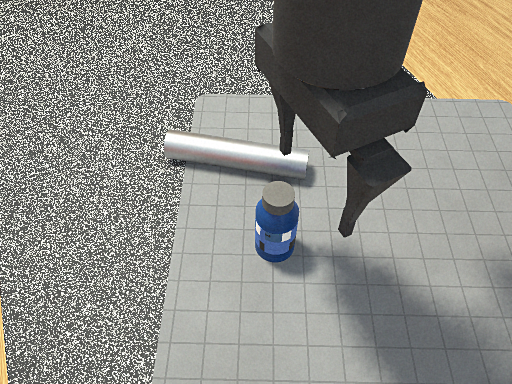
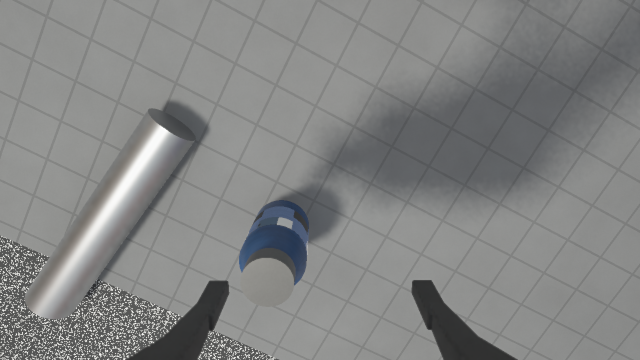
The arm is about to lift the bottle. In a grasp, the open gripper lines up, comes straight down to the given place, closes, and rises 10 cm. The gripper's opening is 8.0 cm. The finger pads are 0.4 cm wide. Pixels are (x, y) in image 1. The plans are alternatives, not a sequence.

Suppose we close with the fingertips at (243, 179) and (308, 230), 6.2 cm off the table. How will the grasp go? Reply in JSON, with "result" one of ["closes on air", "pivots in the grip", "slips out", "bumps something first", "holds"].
{"result": "holds"}

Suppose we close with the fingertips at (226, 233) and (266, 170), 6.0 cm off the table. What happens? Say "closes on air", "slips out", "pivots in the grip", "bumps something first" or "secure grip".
closes on air

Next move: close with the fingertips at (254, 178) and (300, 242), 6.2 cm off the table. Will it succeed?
Yes

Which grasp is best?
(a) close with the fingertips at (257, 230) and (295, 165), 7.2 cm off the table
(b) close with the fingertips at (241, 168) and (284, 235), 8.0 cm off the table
(a)

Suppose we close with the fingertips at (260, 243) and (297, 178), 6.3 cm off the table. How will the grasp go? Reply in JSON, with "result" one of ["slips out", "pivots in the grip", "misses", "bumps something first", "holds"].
{"result": "holds"}

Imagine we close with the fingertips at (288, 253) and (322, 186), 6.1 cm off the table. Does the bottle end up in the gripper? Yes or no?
No
